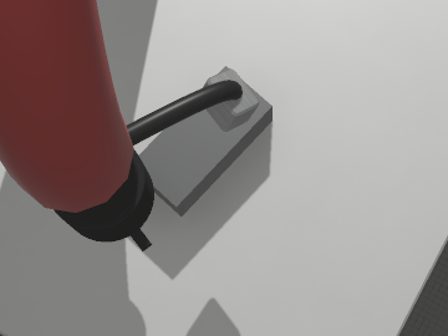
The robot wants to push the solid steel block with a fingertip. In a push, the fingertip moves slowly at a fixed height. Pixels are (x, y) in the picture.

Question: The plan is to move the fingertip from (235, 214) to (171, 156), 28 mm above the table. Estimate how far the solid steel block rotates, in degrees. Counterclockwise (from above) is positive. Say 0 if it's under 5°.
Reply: -37
